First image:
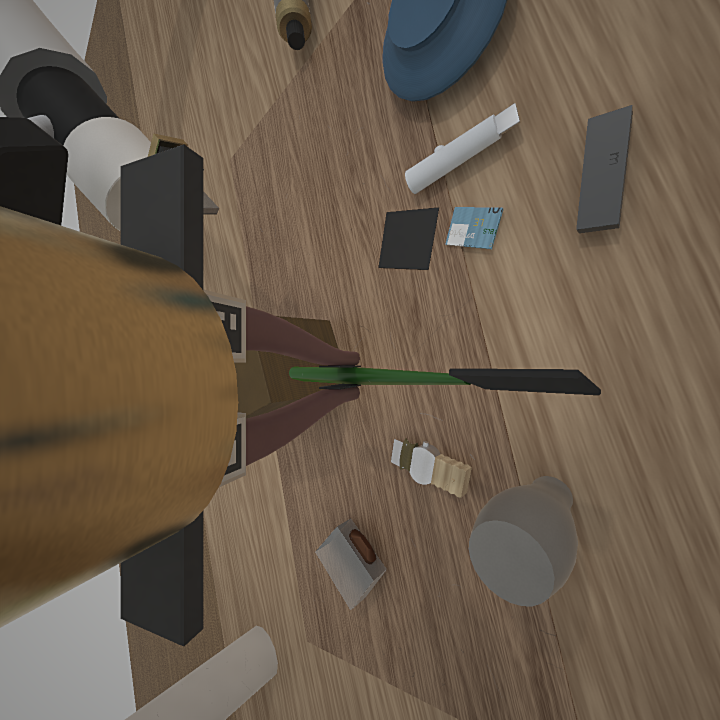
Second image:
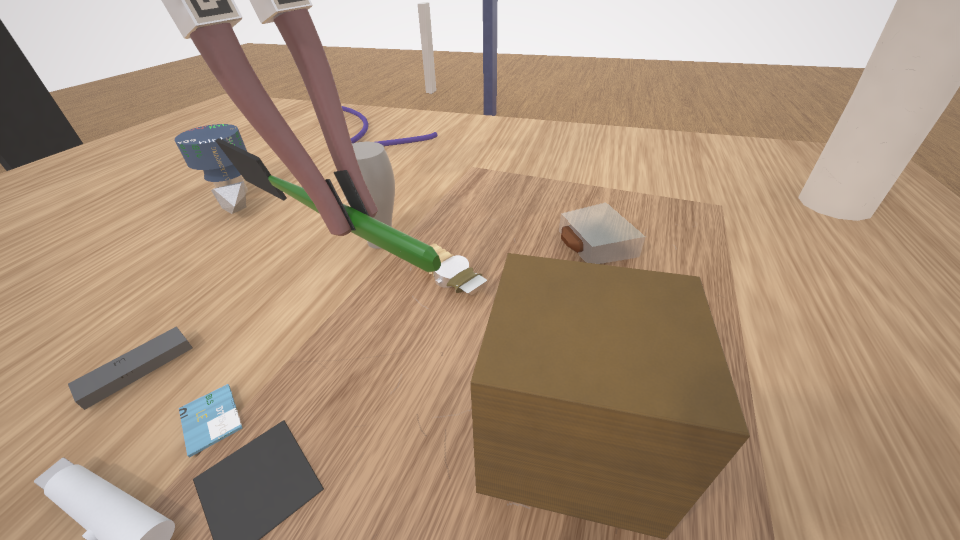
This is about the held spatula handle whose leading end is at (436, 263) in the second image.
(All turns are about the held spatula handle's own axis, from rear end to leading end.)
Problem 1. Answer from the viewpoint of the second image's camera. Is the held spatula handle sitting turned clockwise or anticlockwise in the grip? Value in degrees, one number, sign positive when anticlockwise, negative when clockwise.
13
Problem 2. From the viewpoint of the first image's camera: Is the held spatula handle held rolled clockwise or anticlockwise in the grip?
clockwise
